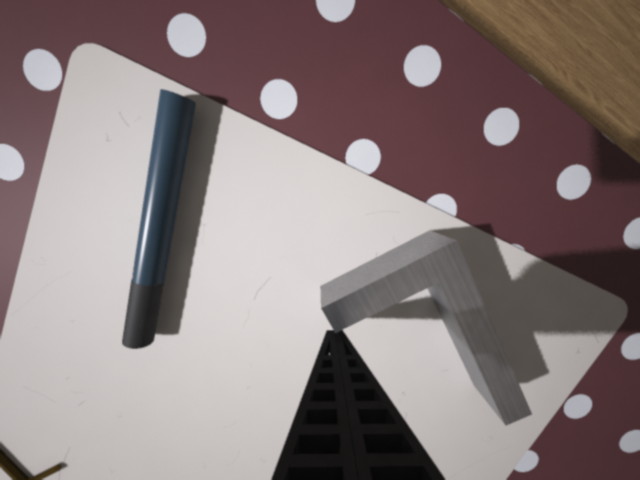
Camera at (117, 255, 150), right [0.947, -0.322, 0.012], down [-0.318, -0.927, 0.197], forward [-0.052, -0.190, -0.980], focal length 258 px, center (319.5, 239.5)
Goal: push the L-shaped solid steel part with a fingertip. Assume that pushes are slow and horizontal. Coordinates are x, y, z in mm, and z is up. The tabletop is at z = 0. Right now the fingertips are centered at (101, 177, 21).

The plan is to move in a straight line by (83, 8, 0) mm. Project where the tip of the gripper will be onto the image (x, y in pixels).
(479, 274)

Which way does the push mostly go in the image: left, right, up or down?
right

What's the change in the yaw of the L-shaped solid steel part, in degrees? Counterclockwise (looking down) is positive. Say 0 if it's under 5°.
-23
